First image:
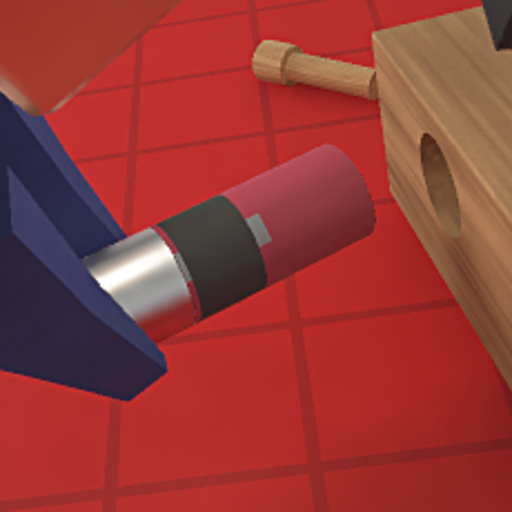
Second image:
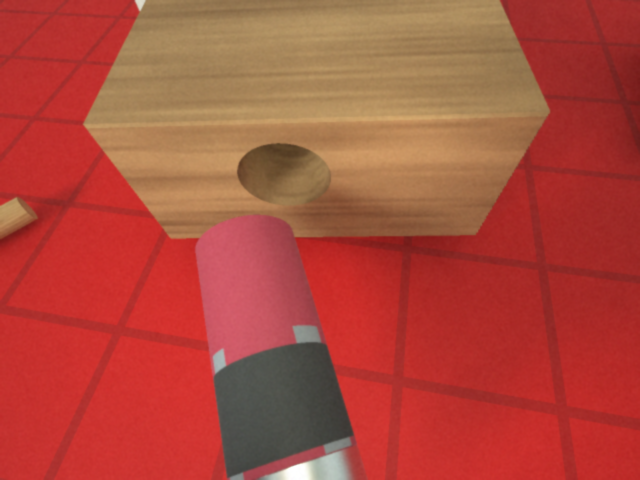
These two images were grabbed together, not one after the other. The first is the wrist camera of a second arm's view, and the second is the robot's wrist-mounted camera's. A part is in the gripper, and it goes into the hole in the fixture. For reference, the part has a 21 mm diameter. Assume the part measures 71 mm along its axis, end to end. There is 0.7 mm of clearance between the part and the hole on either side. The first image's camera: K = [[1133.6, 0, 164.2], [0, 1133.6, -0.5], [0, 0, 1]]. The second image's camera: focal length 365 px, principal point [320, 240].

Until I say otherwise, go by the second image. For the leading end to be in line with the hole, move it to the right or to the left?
Right

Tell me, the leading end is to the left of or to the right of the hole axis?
Left

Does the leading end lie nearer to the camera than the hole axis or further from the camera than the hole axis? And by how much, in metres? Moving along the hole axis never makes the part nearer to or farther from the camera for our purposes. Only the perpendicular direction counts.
0.002 m further

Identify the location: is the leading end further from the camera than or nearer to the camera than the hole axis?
Further
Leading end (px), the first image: [347, 189]
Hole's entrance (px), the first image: [439, 185]
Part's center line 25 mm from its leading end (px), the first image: [246, 239]
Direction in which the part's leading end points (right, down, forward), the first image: [0.88, -0.35, 0.32]
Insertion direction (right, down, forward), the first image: [0.97, -0.23, 0.06]
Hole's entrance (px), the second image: [284, 177]
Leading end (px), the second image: [245, 242]
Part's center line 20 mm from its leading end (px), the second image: [265, 330]
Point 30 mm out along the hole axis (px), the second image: [274, 294]
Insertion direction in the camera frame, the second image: [0.02, -0.86, 0.51]
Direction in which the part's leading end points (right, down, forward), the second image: [-0.28, -0.83, 0.49]
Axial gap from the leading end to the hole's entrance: 0.018 m
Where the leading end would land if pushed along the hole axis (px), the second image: [254, 179]
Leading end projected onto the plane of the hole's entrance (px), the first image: [427, 169]

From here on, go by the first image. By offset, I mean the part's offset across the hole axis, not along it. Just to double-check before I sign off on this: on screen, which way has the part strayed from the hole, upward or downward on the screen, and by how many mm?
Upward, 4 mm

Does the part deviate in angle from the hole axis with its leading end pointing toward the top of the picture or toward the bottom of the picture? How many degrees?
11° up

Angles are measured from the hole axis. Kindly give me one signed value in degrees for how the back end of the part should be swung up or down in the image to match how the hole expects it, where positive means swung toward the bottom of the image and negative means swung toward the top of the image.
-11°
